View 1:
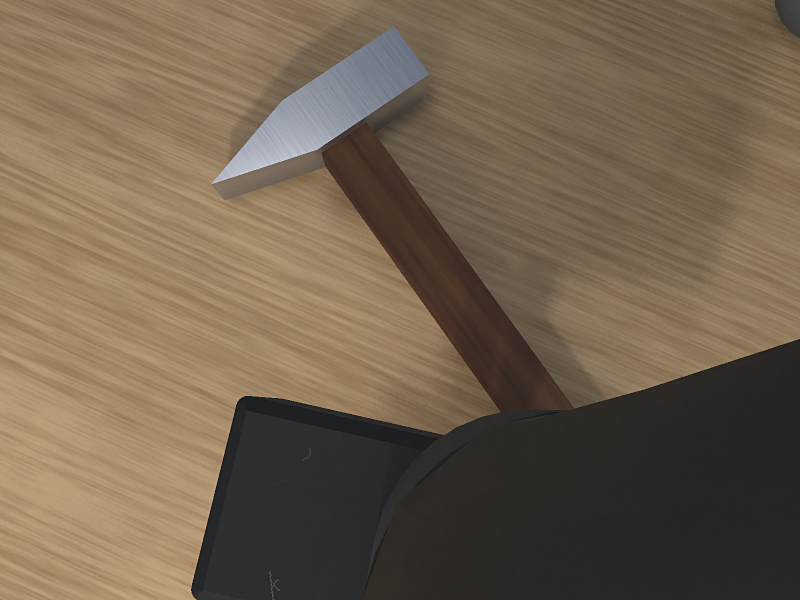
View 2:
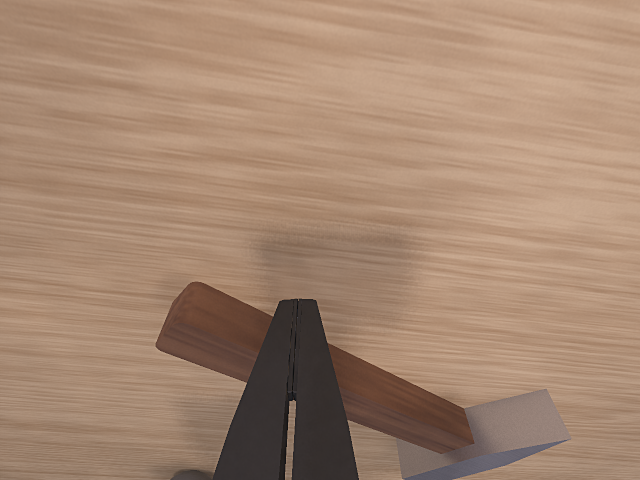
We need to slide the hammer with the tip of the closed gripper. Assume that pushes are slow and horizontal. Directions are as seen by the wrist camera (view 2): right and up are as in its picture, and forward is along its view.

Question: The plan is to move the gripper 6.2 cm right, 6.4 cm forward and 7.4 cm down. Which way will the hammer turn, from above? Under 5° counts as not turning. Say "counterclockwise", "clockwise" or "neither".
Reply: counterclockwise

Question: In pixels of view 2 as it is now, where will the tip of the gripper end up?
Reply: (424, 421)
